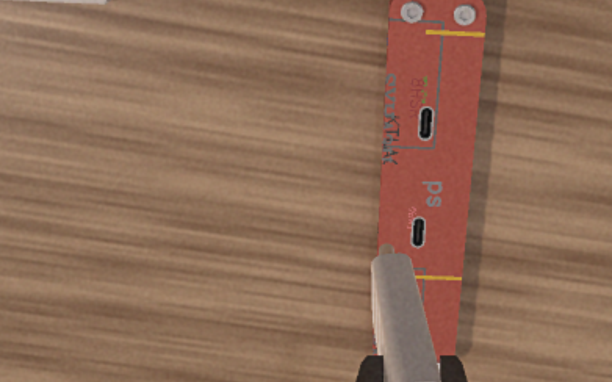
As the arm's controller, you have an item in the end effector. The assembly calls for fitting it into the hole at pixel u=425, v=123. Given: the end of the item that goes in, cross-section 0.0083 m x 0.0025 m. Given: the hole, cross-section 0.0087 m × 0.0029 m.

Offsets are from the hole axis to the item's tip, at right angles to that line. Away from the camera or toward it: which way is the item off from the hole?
toward

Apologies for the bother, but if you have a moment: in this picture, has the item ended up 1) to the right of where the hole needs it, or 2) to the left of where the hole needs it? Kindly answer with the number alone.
2

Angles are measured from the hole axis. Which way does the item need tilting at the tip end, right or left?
Right

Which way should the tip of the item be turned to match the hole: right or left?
Right

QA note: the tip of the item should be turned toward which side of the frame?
Right
